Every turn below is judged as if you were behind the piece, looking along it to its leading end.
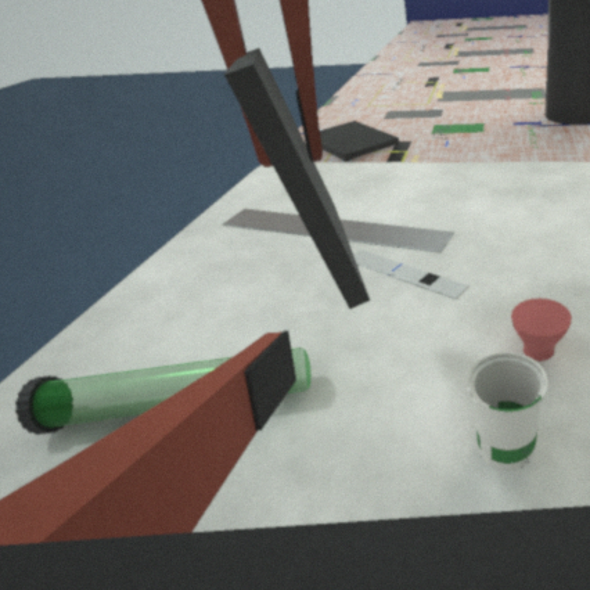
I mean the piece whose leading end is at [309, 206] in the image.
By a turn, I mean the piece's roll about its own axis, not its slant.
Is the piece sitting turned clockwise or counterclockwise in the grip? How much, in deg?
clockwise, 15°
